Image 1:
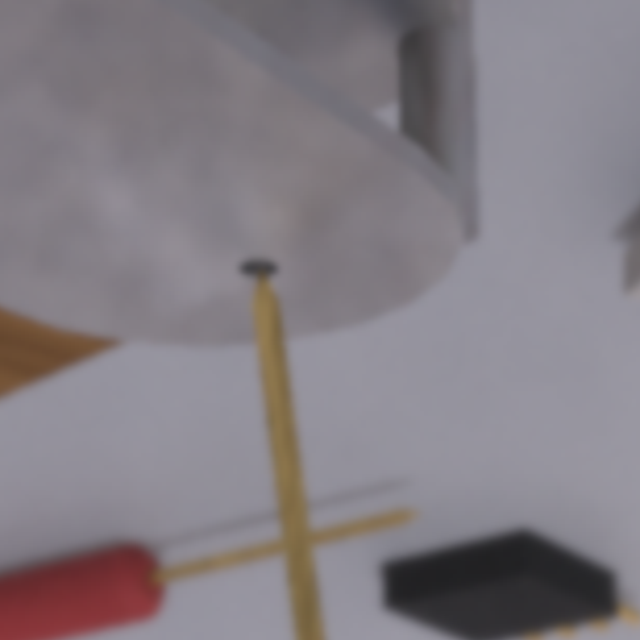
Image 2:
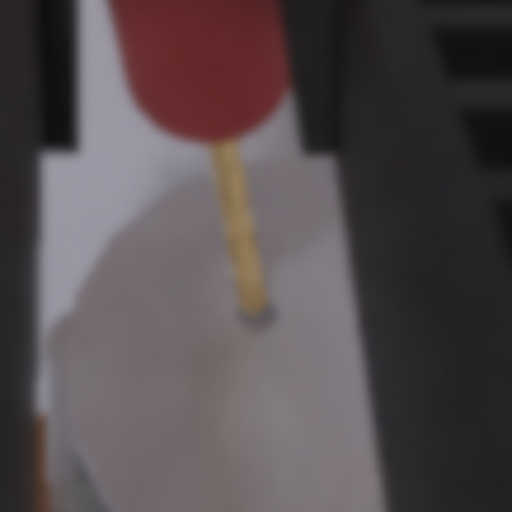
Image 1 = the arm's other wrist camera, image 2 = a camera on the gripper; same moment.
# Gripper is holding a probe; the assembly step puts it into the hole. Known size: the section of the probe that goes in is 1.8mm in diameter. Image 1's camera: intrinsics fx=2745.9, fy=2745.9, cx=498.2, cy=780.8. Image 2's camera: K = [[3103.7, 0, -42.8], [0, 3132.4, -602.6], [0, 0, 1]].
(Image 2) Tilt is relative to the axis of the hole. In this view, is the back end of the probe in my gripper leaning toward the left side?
Yes
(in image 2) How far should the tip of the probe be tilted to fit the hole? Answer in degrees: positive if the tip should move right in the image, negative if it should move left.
-5°
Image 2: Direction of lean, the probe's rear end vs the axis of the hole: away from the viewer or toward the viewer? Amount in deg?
Toward, 15°
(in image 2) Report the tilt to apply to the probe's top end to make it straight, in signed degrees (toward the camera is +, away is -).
-15°
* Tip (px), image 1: [261, 270]
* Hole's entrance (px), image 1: [258, 268]
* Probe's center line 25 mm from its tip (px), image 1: [305, 601]
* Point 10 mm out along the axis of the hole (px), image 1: [260, 415]
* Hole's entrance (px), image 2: [257, 313]
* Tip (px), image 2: [255, 313]
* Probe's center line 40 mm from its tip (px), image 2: [209, 68]
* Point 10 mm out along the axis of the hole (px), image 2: [262, 224]
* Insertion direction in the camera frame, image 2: [0.03, 0.76, 0.65]
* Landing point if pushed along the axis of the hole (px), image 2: [254, 314]
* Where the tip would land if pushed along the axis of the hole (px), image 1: [261, 267]
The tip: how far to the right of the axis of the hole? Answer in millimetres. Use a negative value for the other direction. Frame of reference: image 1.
0.2
